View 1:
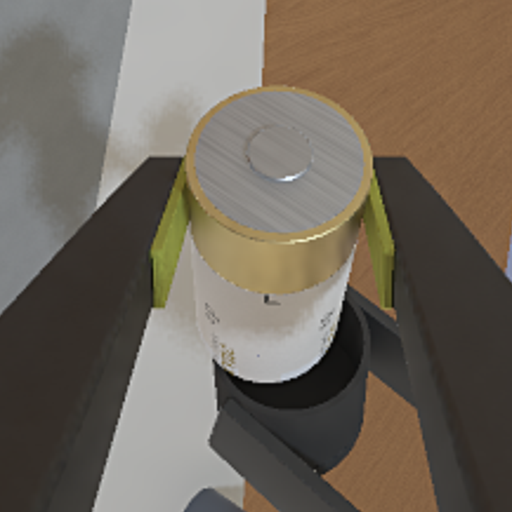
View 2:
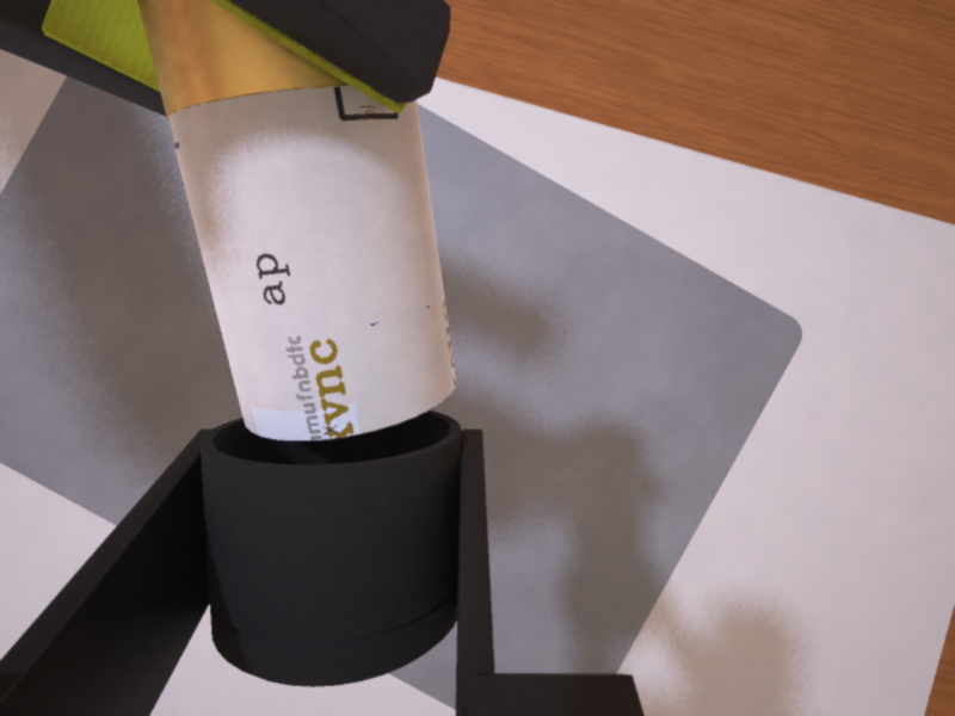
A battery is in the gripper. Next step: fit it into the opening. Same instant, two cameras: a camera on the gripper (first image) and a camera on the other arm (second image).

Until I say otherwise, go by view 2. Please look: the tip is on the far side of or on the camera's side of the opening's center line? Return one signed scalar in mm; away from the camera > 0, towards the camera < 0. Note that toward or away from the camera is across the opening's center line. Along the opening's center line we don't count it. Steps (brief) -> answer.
View 2: tip at (353, 397), opening at (336, 429)
View 1: tip at (267, 308), opening at (290, 337)
Let g be the gap along the axis, d the offset away from view 2's camera, and s the offset to the right in view 2
s ≈ 2.6 mm
In view 2 it looks 4.9 mm out along the axis: 0.97 g + 0.24 d = 4.9
In view 1 it looks -5.5 mm across the axis (right is positive): -0.92 d + 0.39 s = -5.5
Solving: g = 3.3 mm, d = 7.1 mm
Answer: 7.1
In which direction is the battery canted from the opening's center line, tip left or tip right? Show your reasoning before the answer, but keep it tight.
Tip at (353, 397)
30 mm back along its center line: (315, 203)
If it were straight, that would be at (348, 202)
The difference has a component of 32.9 px left
At about 6.94 px/mm, that's 32.9 / 6.94 = 4.7 mm
Its rear end leans asin(4.7 / 30) = 9° that way, so its tip points right
Answer: Right
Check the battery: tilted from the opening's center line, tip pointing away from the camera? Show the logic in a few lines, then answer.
If it were straight, the battery would be seen about 79° from end-on
It's seen about 71° from end-on
Its rear end leans 79 - 71 = 8° towards the camera, so its tip points away from the camera
Answer: Yes
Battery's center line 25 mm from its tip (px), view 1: (271, 256)
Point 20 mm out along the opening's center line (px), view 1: (290, 281)
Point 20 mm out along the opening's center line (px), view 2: (332, 292)
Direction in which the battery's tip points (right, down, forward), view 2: [0.13, 0.95, 0.28]
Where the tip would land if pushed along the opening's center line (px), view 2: (353, 417)
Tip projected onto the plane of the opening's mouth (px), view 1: (267, 317)
